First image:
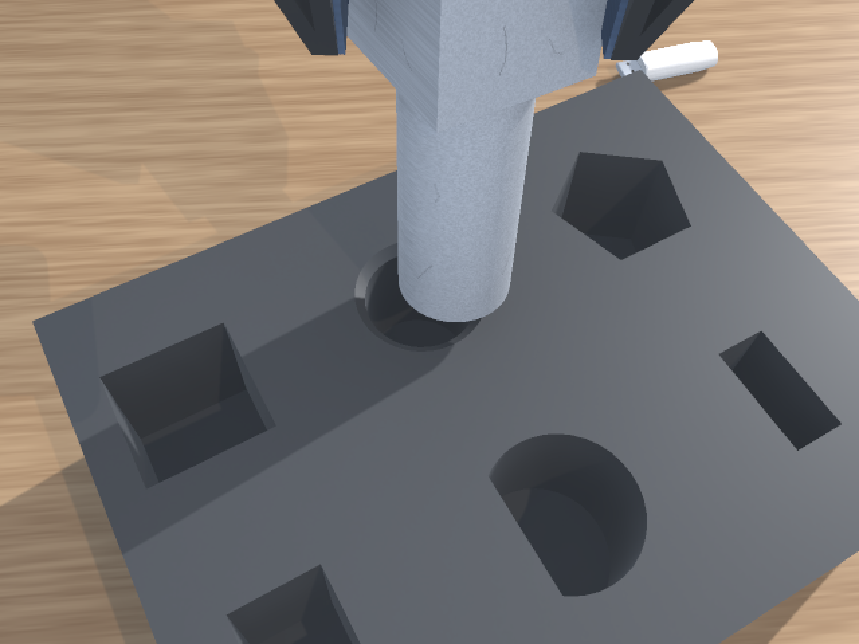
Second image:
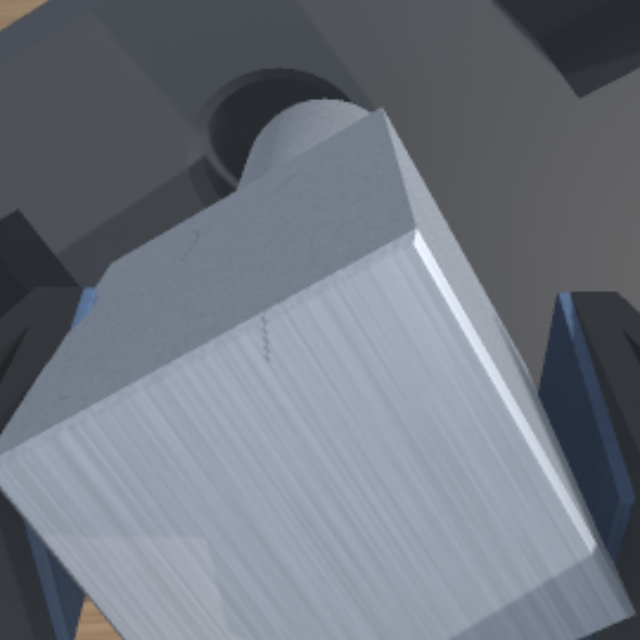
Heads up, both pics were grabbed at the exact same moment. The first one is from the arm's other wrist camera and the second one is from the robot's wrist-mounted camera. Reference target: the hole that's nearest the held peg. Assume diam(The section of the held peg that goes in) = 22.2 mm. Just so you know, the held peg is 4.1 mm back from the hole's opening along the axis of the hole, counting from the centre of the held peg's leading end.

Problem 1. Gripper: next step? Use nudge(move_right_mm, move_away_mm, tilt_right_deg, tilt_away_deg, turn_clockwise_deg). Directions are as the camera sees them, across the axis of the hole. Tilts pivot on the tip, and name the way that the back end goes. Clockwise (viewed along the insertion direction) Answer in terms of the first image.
nudge(-6.5, 0.2, 1, -9, 0)
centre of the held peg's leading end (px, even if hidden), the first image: [453, 285]
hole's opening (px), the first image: [421, 293]
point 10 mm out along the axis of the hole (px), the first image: [422, 265]
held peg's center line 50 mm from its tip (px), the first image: [467, 73]
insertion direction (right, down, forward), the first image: [-0.03, 0.51, 0.86]
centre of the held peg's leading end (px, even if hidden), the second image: [325, 175]
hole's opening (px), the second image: [280, 160]
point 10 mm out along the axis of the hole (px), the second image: [278, 187]
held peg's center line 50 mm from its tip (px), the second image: [322, 302]
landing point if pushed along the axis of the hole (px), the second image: [324, 164]
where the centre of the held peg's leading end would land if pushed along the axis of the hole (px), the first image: [452, 296]
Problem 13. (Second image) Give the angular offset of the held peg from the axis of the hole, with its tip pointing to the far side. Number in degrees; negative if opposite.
9
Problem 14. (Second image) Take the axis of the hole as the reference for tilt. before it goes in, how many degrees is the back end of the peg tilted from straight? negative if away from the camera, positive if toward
+9°
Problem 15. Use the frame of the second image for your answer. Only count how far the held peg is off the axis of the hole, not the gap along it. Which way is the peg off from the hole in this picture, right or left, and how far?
Right, 6.5 mm
